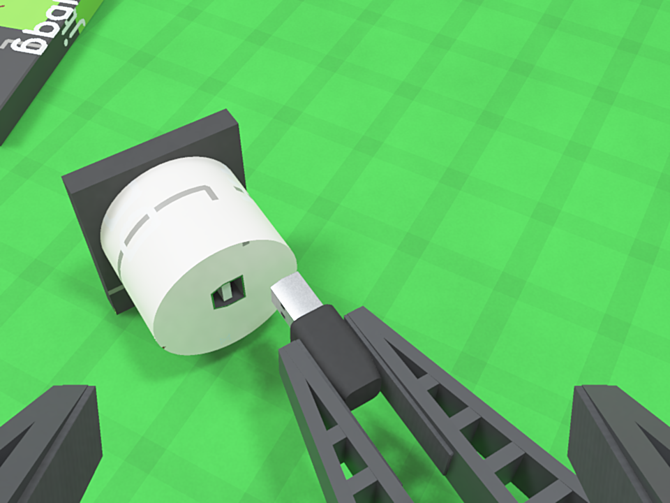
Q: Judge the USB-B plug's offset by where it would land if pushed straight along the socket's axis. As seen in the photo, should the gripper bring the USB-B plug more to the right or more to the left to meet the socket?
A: It should bring it more to the left.
